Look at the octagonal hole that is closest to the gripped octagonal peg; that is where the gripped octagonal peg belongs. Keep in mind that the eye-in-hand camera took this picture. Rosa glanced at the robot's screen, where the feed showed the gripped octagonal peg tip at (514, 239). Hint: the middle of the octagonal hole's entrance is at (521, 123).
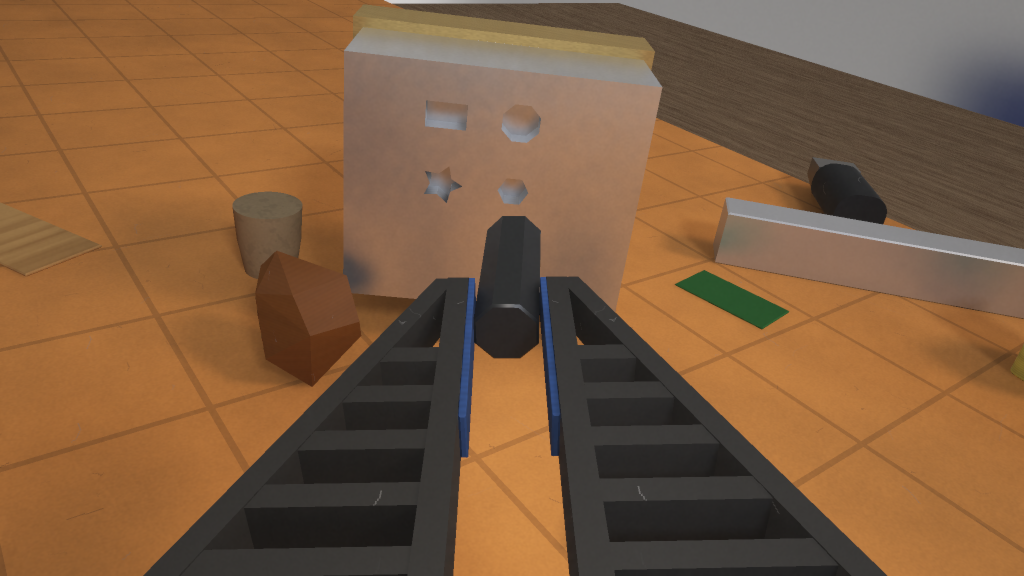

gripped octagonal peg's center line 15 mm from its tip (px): (510, 285)
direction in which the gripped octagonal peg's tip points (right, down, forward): [0.03, -0.51, 0.86]
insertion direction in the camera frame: [-0.02, -0.50, 0.87]
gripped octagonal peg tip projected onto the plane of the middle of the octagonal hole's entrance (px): (510, 109)
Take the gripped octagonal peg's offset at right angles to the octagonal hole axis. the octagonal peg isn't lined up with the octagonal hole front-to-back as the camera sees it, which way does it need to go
back, away from the camera
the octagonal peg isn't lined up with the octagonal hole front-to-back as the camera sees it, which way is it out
forward, toward the camera
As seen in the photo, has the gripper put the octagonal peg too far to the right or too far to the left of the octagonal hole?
It has put it too far to the left.
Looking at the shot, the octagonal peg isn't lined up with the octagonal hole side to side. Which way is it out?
Left
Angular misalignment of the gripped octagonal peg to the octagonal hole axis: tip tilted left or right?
right
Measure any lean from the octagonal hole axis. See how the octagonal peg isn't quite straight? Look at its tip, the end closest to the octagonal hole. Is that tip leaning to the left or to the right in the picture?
Right
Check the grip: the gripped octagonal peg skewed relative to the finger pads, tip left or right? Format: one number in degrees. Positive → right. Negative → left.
3
